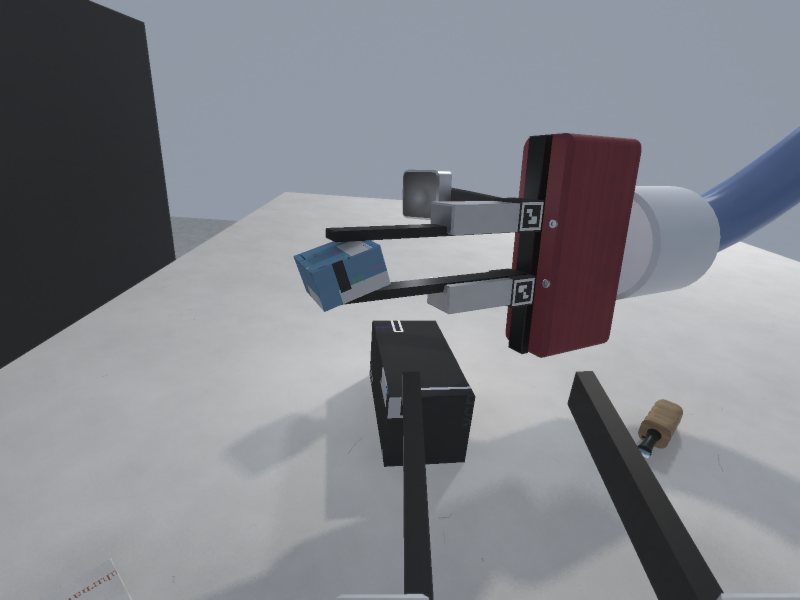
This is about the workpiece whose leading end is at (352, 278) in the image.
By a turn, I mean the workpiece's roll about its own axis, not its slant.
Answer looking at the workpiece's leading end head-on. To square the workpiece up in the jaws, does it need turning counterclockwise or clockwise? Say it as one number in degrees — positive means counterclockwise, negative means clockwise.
-18

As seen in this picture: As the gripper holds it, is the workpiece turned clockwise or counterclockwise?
Counterclockwise
